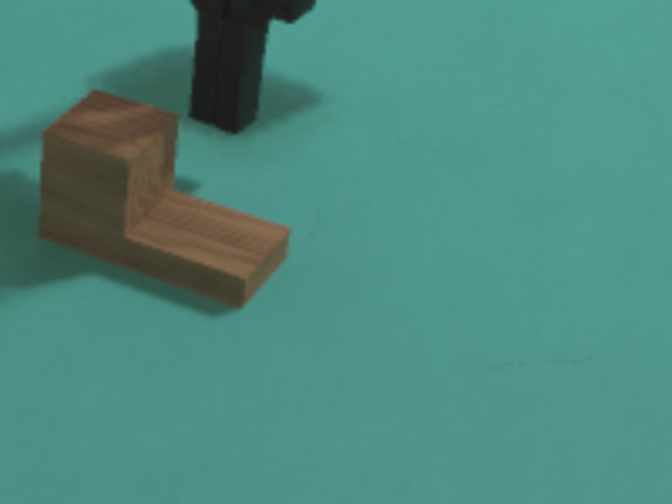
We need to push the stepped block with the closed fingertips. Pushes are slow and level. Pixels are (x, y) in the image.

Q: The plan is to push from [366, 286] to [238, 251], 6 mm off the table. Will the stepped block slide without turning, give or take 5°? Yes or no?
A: Yes
